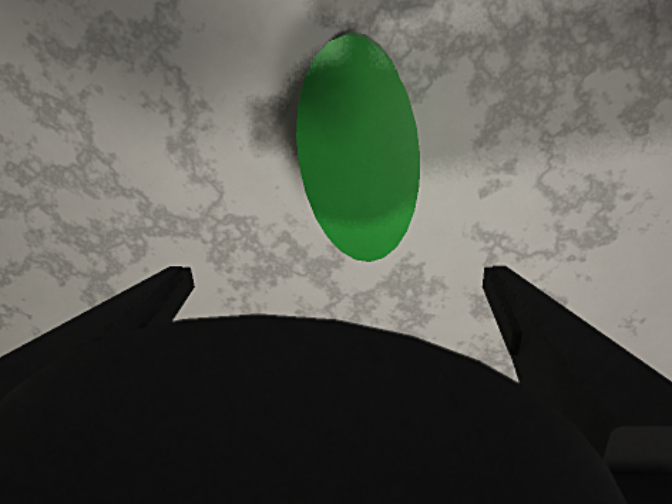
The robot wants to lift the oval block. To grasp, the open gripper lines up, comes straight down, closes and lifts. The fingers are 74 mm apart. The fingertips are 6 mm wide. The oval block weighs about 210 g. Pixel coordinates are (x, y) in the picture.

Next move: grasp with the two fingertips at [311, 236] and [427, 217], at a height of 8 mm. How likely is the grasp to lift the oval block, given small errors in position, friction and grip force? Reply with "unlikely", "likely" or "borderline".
unlikely
